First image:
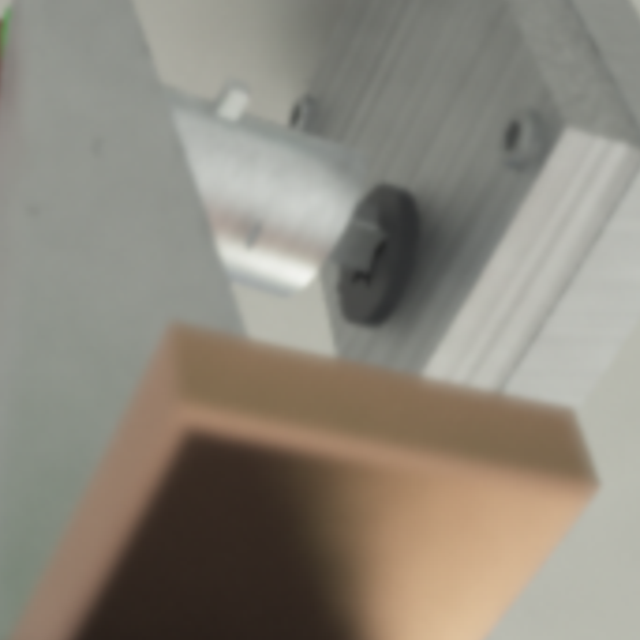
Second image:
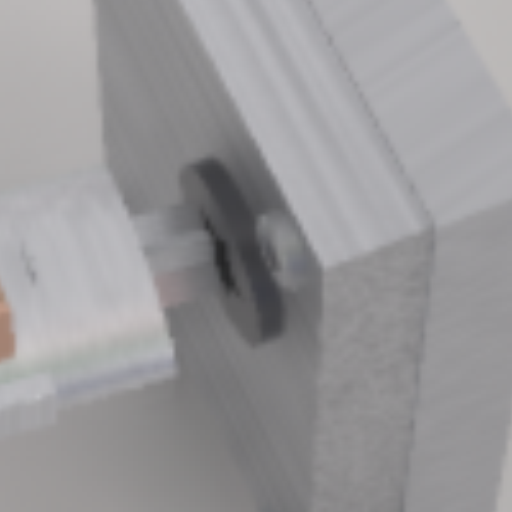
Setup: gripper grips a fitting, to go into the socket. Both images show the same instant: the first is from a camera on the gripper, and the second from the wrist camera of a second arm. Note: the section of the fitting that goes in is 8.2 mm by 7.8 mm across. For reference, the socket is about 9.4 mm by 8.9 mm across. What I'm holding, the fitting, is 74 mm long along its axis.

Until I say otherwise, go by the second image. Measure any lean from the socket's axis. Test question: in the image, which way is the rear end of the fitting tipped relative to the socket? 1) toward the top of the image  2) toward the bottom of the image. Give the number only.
1
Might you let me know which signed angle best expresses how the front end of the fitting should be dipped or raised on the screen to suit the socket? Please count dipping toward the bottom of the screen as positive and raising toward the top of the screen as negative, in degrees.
-6°
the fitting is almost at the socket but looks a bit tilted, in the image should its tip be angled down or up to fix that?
its tip should be angled up.
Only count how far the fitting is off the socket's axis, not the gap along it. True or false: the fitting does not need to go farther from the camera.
True
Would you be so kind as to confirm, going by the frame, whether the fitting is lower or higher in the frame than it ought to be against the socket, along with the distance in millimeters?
Higher, 1 mm
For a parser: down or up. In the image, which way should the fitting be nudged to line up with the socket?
down
